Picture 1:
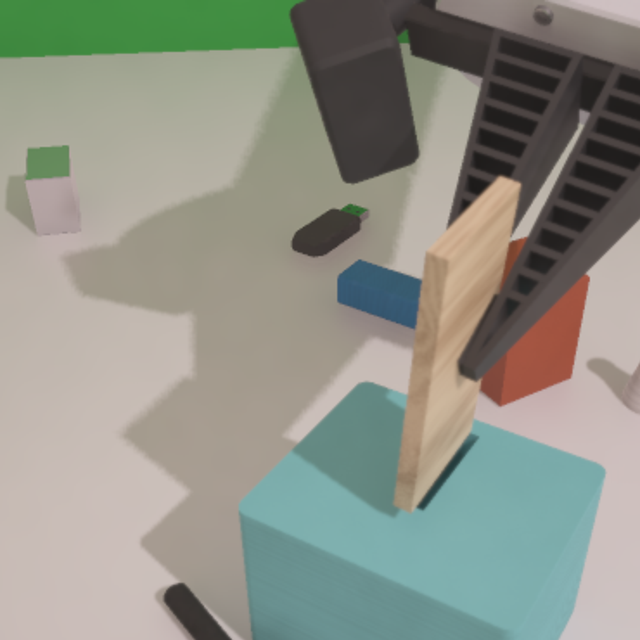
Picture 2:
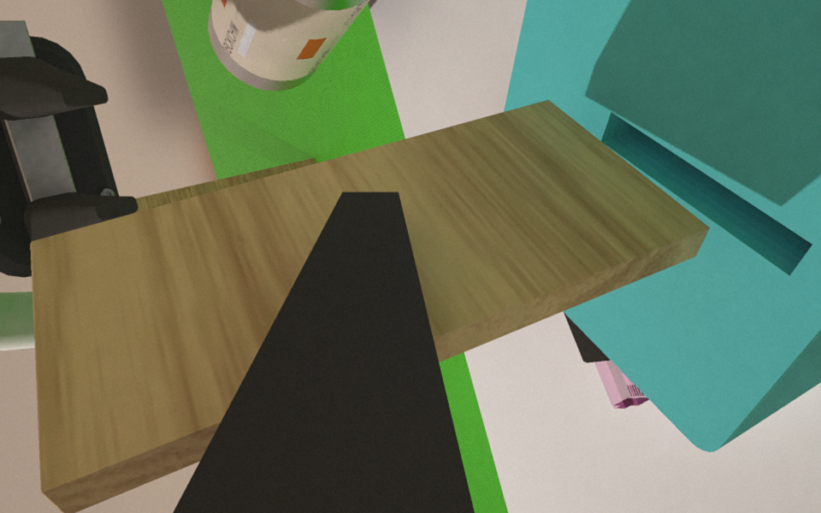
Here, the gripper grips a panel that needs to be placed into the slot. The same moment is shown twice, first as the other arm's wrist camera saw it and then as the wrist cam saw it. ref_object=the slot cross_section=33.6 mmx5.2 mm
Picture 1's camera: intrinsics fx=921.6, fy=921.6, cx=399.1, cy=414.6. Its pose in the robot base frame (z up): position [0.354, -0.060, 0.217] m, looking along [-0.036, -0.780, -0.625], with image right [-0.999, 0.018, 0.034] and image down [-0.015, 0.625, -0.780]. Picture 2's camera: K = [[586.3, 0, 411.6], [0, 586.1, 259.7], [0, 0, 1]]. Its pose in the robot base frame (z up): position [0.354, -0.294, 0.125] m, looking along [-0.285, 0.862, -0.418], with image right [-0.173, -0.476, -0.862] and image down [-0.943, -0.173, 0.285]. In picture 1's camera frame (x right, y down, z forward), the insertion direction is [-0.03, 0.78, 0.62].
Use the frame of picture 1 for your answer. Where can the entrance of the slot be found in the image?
(444, 468)

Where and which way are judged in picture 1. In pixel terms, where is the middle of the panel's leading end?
(433, 466)

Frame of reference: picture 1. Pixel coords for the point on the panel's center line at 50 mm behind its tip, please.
(459, 311)

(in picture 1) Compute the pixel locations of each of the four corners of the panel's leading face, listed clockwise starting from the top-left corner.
(454, 423), (470, 431), (411, 514), (393, 505)

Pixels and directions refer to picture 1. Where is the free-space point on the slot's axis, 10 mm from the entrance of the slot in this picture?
(446, 439)

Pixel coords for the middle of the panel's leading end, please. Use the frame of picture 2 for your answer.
(615, 169)

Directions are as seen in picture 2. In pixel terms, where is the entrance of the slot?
(691, 185)

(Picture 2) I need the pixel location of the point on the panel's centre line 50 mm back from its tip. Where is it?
(272, 283)

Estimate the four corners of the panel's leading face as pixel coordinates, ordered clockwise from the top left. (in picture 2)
(549, 99), (711, 227), (697, 255), (544, 126)

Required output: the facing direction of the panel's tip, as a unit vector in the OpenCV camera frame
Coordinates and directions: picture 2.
[0.90, -0.31, 0.31]

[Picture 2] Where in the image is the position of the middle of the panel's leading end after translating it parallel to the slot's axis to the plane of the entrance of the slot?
(648, 159)

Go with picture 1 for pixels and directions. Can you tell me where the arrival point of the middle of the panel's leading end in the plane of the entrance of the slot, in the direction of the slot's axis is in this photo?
(432, 486)

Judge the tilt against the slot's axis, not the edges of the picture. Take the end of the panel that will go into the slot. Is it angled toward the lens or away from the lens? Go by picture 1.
Away from the lens

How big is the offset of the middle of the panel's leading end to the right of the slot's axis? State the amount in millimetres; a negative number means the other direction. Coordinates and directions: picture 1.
-2.7

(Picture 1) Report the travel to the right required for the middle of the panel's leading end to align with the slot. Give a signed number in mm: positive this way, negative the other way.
2.7

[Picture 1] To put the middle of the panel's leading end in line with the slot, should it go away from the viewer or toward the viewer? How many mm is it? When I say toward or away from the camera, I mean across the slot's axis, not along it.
away, 7.2 mm

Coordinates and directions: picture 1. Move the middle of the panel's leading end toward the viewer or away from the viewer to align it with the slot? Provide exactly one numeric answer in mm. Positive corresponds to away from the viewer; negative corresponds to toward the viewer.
7.2

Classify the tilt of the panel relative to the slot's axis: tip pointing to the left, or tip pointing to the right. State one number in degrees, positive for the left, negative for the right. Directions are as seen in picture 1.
3.5

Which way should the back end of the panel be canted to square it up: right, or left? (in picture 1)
It should be canted left.

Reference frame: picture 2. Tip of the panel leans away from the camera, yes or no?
No
